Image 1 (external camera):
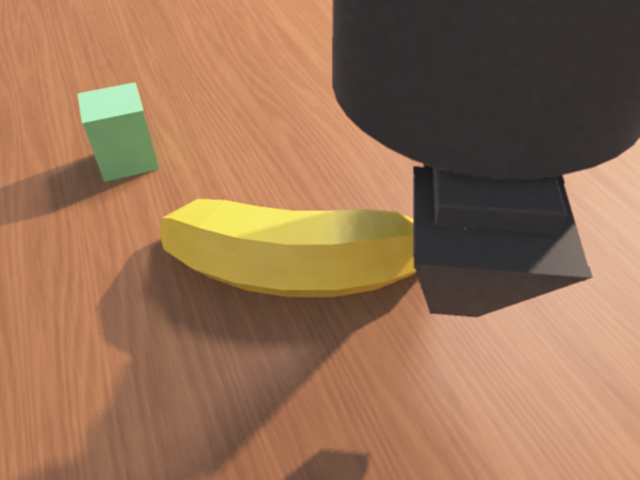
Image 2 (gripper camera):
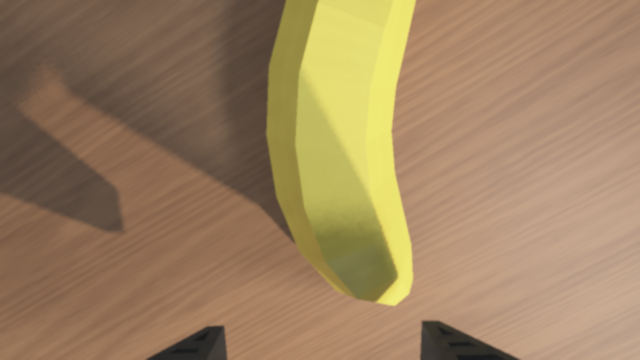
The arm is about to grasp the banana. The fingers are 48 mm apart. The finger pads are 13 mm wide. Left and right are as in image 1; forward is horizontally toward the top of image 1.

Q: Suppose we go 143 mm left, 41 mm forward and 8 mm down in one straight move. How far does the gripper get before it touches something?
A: About 124 mm
